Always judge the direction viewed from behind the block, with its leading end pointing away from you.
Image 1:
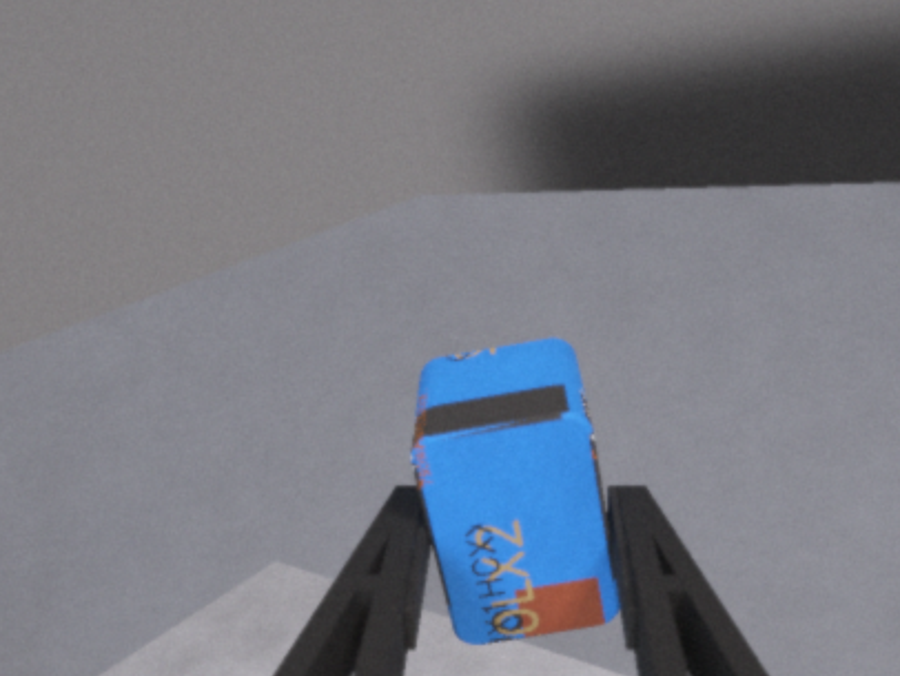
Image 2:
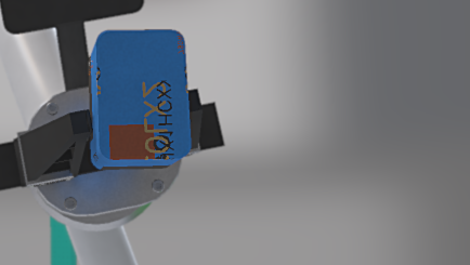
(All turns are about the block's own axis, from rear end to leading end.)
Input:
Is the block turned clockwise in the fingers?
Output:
no
